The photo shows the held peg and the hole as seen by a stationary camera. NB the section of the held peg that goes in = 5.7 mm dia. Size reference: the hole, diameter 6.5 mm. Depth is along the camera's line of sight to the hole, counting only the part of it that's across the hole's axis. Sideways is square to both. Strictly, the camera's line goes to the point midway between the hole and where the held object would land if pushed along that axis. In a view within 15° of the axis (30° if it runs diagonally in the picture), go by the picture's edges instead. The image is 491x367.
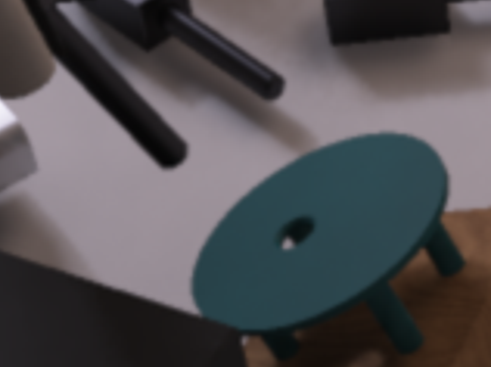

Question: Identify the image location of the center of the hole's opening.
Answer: (294, 232)
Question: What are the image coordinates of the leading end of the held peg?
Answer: (178, 160)
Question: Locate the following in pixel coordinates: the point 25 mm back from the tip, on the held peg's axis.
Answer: (70, 47)
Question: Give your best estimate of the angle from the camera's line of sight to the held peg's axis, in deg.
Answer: 70 degrees
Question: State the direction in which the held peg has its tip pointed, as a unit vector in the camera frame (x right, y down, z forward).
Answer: [0.57, 0.65, 0.51]
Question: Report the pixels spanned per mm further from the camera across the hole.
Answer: 3.1
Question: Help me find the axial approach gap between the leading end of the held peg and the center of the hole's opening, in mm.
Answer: 24.6 mm
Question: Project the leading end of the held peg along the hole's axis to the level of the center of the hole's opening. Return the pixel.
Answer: (255, 271)
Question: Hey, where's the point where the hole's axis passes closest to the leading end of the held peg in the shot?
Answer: (220, 120)
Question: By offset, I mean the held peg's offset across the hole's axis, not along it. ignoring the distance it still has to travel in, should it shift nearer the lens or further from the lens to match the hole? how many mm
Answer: further from the lens, 3.5 mm
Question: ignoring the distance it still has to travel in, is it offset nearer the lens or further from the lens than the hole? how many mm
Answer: nearer the lens, 3.5 mm
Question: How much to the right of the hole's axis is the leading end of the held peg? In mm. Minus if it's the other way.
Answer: -9.1
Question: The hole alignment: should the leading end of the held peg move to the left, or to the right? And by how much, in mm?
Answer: right, 9.1 mm
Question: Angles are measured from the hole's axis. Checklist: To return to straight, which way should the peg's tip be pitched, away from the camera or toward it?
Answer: The tip should be pitched 7° away from the camera.
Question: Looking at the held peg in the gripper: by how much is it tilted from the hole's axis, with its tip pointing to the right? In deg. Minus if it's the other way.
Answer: +9
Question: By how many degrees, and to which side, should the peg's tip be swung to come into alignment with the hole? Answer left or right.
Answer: 9 degrees, left
